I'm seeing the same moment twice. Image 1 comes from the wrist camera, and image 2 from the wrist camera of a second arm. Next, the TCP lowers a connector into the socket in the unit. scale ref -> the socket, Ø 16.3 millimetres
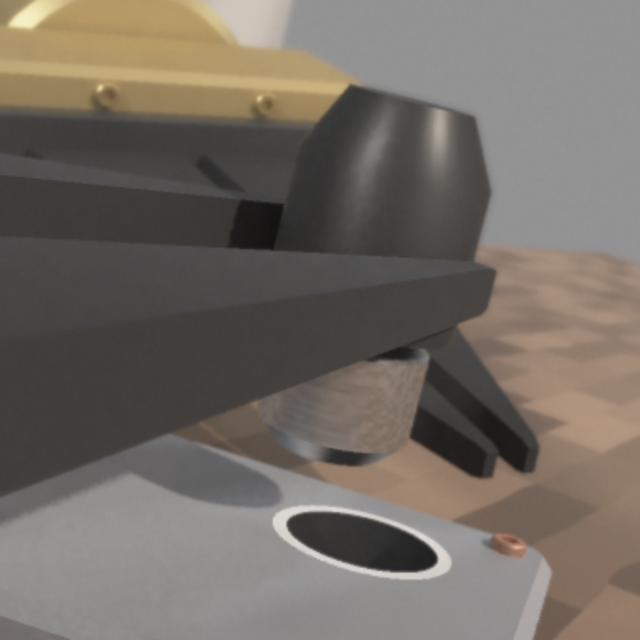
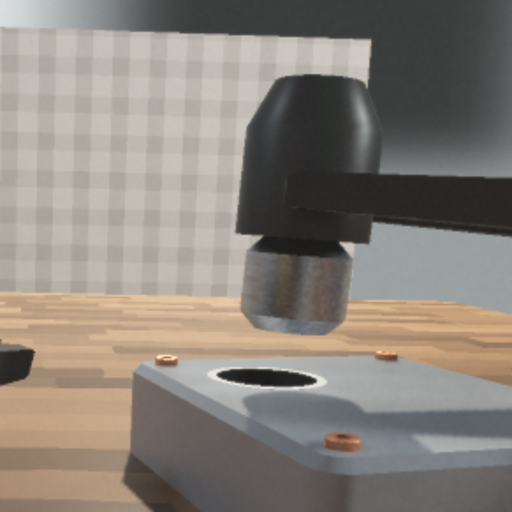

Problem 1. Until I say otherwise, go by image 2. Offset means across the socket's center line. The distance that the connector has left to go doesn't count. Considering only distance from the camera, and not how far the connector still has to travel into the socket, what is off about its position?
It is too close to the camera

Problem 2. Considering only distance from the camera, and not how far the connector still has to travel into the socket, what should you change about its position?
Move it farther from the camera

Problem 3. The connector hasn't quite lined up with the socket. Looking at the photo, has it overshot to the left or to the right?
It has overshot to the right.

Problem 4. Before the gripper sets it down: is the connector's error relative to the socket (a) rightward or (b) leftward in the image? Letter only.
a

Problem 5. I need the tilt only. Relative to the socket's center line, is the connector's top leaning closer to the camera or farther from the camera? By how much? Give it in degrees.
1 deg farther
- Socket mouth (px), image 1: (362, 540)
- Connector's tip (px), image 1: (327, 445)
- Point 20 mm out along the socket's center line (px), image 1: (412, 357)
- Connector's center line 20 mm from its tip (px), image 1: (373, 261)
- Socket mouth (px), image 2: (266, 377)
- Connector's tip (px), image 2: (290, 330)
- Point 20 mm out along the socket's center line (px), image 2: (274, 254)
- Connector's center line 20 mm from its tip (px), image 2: (305, 198)
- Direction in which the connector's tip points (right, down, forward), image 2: [-0.08, 0.98, 0.16]
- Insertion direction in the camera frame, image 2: [-0.02, 0.98, 0.17]
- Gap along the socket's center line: 8.6 mm
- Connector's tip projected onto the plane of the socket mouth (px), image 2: (286, 384)
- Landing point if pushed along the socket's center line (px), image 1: (306, 523)

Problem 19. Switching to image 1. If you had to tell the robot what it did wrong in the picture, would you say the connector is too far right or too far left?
I'd say it's too far left.
